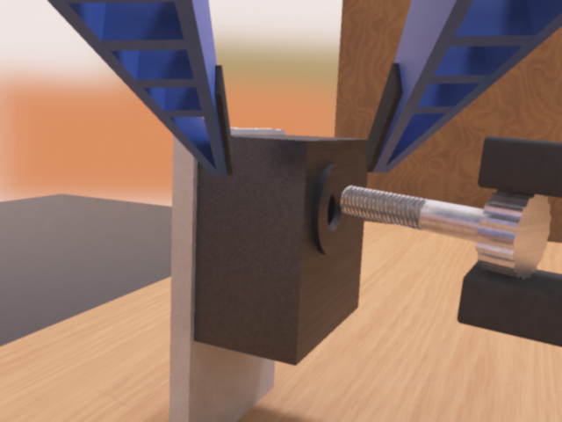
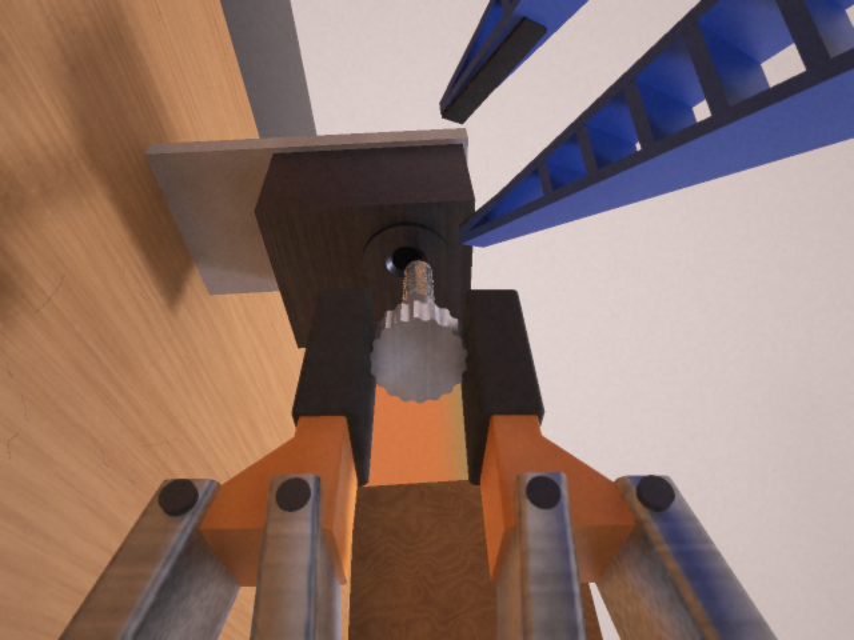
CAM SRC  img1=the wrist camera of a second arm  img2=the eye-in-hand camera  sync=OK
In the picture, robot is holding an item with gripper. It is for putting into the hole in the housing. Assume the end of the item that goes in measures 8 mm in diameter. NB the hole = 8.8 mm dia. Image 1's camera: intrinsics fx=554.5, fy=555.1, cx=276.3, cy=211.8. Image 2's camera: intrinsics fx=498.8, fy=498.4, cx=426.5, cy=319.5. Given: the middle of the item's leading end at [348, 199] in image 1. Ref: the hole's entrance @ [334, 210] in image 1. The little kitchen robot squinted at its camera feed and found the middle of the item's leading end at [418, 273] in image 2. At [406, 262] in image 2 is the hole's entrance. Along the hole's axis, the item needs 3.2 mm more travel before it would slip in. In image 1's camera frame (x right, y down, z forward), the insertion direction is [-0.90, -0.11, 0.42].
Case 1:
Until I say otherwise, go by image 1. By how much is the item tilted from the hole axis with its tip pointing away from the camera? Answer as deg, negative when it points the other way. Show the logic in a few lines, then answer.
If it were straight, the item would be seen about 72° from end-on
It's seen about 53° from end-on
Its tail end leans 72 - 53 = 19° nearer to the camera, so its tip points further from the camera
Answer: 19
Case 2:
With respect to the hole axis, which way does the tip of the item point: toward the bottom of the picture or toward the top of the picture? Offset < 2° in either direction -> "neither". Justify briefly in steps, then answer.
Tip at [348, 199]
30 mm back along its center line: [447, 219]
If it were straight, that would be at [462, 211]
The difference has a component of 9.8 px toward the bottom of the picture
At about 4.09 px/mm, that's 9.8 / 4.09 = 2.4 mm
Its tail end leans asin(2.4 / 30) = 5° that way, so its tip points toward the top of the picture
Answer: up
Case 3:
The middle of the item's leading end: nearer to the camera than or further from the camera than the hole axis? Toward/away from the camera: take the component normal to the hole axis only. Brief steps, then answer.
Image 1: tip at [348, 199], hole at [334, 210]
Image 2: tip at [418, 273], hole at [406, 262]
Let g be the gap along the axis, d the offset away from image 1's camera, and s the offset downward in image 1
s ≈ -3.3 mm
In image 1 it looks 3.4 mm out along the axis: 0.95 g + 0.32 d = 3.4
In image 2 it looks 3.2 mm out along the axis: 0.63 g + 0.77 d - 0.1 s = 3.2
Solving: g = 3.2 mm, d = 1.1 mm
Answer: further
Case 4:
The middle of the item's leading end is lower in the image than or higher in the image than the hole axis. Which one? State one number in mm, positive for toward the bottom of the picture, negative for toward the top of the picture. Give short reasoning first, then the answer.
Tip at [348, 199], hole at [334, 210]
Gap along the axis ≈ 3.2 mm
Pushed straight in, it lands at [337, 198]
Its miss has a component of 11.8 px toward the top of the picture
Scale that way ≈ 3.62 px/mm
Offset = 11.8 / 3.62 = 3.3 mm
Answer: -3.3
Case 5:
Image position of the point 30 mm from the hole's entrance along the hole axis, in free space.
[447, 222]
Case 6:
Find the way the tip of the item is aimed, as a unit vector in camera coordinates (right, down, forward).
[-0.69, -0.17, 0.70]
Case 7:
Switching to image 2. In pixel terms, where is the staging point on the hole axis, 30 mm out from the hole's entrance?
[410, 340]
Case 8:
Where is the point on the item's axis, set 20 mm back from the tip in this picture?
[418, 301]
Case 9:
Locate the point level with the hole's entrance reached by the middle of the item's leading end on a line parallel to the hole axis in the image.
[417, 266]
